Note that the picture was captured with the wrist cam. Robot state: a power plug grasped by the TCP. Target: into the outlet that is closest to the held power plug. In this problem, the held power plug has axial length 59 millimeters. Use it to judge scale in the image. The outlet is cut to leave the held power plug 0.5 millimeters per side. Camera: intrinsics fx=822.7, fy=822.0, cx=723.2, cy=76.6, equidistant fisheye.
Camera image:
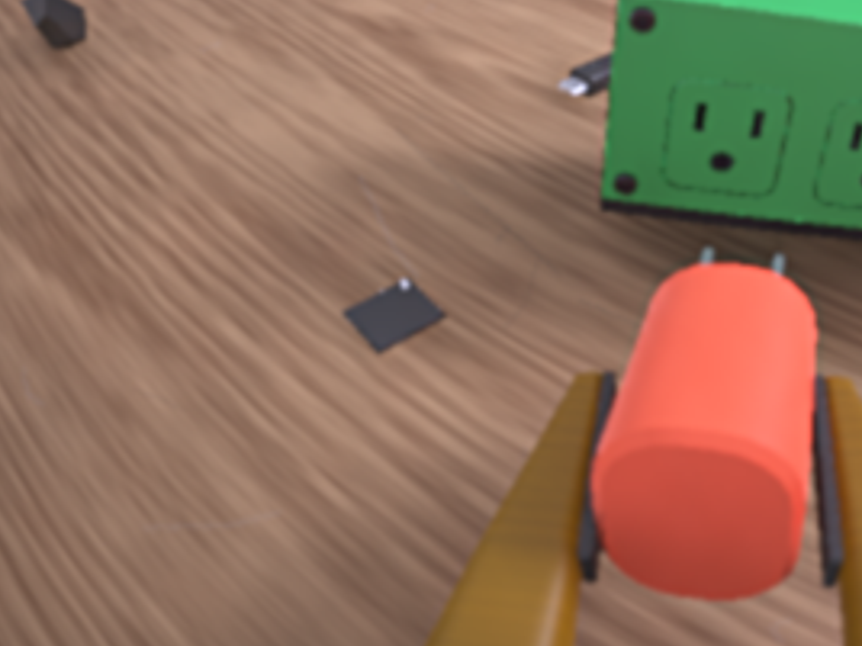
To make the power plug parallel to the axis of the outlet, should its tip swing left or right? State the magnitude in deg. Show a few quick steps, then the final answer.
Tip at (742,289)
50 mm back along its center line: (704,484)
If it were straight, that would be at (746,523)
The difference has a component of 41.1 px left
At about 7.31 px/mm, that's 41.1 / 7.31 = 5.6 mm
Its tail end leans asin(5.6 / 50) = 6° that way, so its tip points right
Final answer: 6 degrees left
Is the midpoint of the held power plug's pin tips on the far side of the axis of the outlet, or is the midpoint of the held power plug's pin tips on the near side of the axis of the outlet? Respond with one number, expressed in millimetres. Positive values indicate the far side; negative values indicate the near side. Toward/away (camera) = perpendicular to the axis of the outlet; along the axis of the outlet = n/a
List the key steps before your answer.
Tip at (742,289), outlet at (725,140)
Gap along the axis ≈ 42.0 mm
Pushed straight in, it lands at (739,163)
Its miss has a component of 22.6 px to the far side
Scale that way ≈ 3.73 px/mm
Offset = 22.6 / 3.73 = 6.1 mm
Final answer: 6.1
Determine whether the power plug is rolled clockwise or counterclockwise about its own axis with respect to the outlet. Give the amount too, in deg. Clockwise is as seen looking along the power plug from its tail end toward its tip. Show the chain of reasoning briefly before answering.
Across its tip, its midline runs from (704,286) to (780,292)
Matched to the outlet, that would run from (704,282) to (780,296)
So it's rolled about 7° counterclockwise
Final answer: 7 degrees counterclockwise
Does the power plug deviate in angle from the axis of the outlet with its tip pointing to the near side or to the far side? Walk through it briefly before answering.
If it were straight, the power plug would be seen about 43° from end-on
It's seen about 33° from end-on
Its tail end leans 43 - 33 = 10° to the near side, so its tip points to the far side
Final answer: far side
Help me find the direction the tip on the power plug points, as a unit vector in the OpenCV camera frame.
[0.12, -0.30, 0.95]
